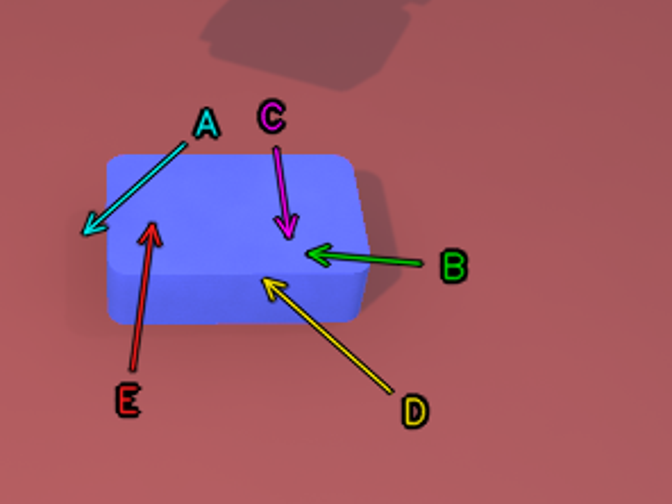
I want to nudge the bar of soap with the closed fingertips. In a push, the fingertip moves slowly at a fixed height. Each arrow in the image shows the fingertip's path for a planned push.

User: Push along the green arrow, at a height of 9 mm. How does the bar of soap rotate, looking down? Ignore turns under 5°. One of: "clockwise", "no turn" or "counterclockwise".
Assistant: no turn
